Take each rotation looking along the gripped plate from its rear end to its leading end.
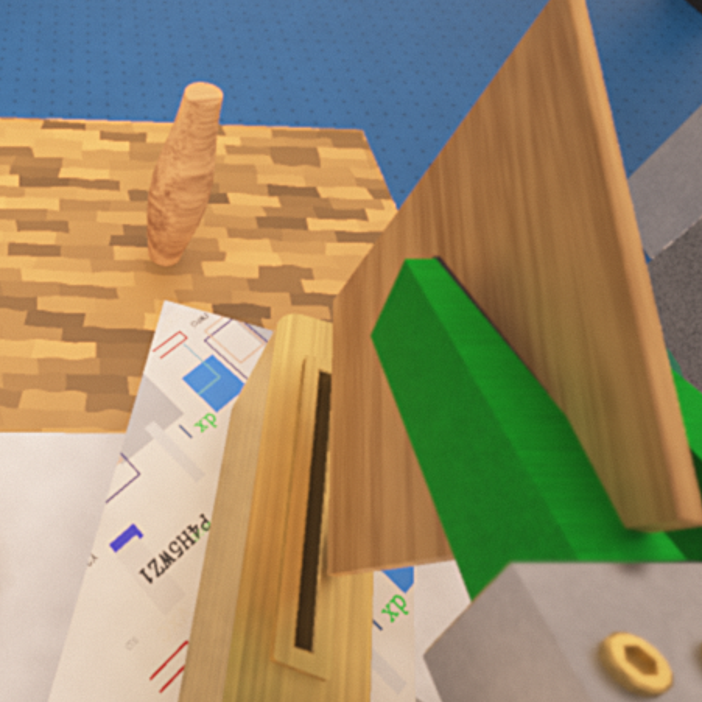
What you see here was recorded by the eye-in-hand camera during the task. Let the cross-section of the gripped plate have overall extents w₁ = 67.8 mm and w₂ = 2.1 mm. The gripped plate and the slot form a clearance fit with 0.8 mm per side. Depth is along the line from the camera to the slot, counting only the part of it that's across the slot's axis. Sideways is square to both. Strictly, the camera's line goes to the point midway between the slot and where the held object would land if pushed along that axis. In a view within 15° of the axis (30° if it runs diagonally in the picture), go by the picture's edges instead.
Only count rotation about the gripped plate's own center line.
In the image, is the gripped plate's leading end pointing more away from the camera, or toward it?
away

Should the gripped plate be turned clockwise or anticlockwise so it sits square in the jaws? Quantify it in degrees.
13° anticlockwise
